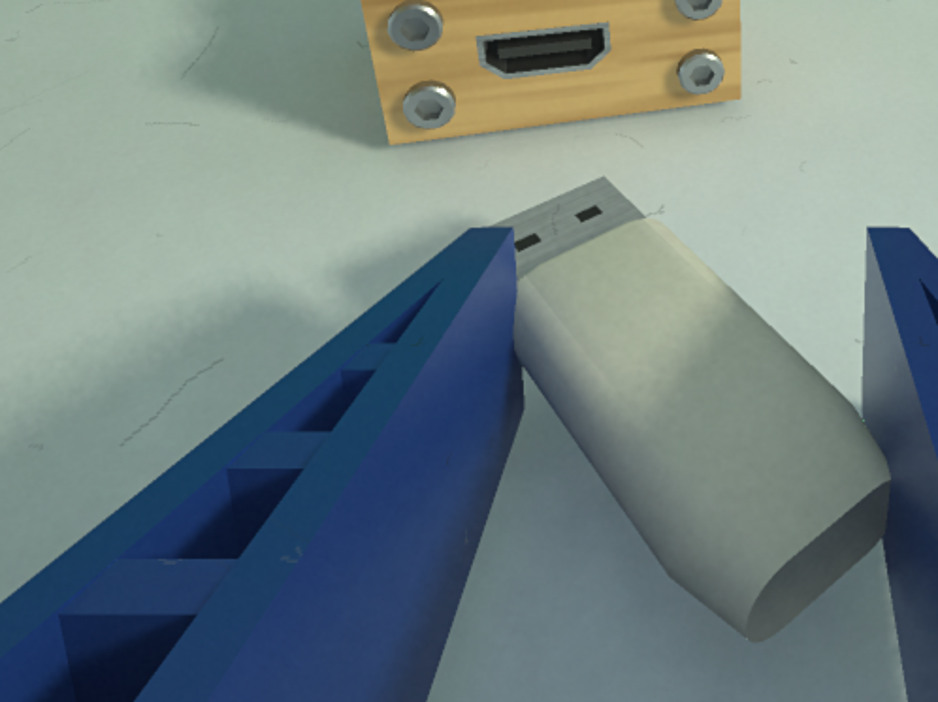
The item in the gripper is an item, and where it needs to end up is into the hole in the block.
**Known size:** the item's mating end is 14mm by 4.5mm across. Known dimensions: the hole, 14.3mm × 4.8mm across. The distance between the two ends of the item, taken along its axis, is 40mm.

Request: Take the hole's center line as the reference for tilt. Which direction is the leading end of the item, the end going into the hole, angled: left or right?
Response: left
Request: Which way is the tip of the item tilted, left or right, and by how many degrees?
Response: Left, 25 degrees
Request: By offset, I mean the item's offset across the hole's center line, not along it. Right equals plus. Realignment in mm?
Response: 1.7 mm
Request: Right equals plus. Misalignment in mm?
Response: -1.7 mm
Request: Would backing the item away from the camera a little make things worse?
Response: Yes
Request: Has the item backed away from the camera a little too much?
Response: Yes
